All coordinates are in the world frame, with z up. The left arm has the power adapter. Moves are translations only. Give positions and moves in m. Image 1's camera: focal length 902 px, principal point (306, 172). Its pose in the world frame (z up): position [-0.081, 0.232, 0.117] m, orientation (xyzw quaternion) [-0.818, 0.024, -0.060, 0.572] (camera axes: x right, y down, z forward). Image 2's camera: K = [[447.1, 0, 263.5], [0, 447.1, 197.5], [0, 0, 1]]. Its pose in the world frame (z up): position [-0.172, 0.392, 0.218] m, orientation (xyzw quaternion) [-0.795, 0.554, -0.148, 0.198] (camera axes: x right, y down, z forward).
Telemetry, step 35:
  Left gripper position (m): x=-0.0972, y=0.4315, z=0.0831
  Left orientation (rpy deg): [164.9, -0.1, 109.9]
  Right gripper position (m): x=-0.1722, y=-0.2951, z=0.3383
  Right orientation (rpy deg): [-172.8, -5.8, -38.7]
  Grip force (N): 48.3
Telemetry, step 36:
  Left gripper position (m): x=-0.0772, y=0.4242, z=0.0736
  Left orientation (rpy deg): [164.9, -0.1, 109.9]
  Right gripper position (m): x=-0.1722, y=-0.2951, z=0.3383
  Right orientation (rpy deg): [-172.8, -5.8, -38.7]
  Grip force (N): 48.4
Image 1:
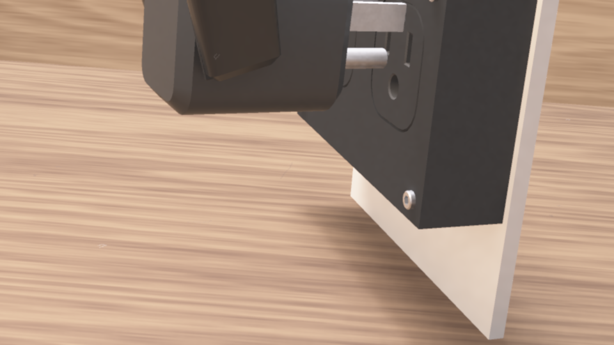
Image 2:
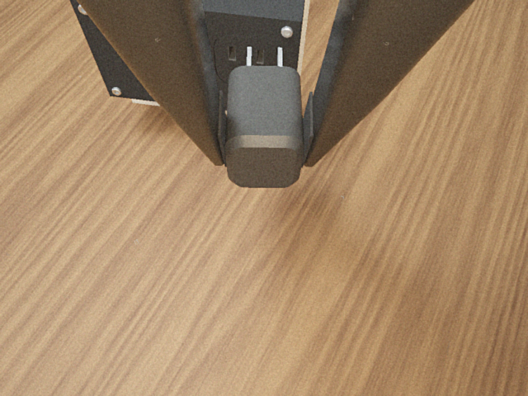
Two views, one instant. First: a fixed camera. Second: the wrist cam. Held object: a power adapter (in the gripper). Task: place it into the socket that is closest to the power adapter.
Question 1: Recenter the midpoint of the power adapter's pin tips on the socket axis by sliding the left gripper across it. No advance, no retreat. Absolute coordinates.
x=-0.0791, y=0.4333, z=0.0641

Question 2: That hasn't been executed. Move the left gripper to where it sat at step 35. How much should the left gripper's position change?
x=-0.0200, y=0.0073, z=0.0095

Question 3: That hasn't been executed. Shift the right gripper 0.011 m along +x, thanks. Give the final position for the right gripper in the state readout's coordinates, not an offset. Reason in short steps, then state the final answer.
Now at x=-0.1722, y=-0.2951, z=0.3383
Move by x=0.0110, y=0.0000, z=0.0000
x: -0.1722 + 0.0110 = -0.1612
y: -0.2951 + 0.0000 = -0.2951
z: 0.3383 + 0.0000 = 0.3383
So: x=-0.1612, y=-0.2951, z=0.3383
